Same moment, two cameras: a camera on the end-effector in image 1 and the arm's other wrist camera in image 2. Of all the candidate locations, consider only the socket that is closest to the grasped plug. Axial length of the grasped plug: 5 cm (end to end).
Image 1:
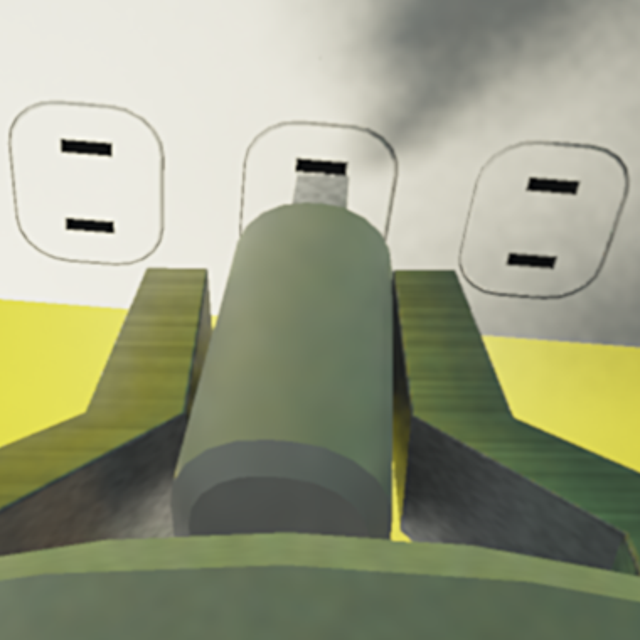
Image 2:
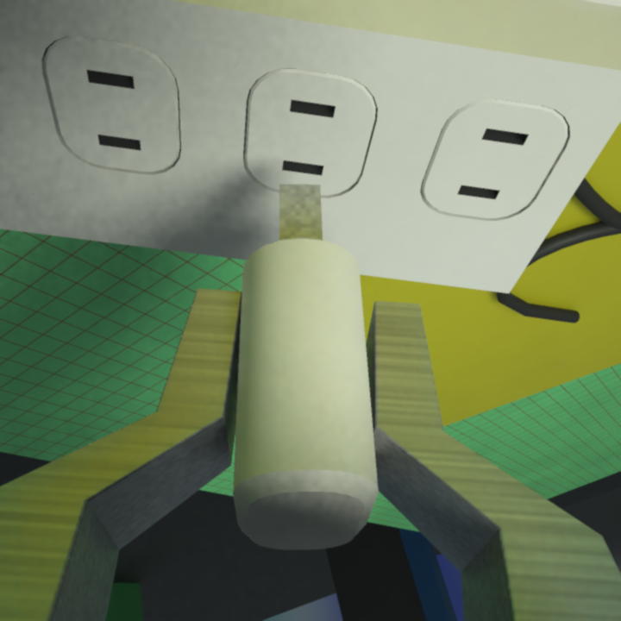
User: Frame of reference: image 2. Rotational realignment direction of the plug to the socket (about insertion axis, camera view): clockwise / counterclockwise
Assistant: clockwise
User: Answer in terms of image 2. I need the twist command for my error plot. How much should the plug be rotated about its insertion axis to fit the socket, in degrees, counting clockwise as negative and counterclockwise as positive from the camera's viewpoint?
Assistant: -5°
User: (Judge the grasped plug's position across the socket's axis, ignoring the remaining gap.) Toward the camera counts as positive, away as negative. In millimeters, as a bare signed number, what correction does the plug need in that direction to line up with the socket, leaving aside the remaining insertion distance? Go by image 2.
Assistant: 5
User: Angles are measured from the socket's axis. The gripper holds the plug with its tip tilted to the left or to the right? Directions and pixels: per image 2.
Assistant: The tip is tilted to the left.
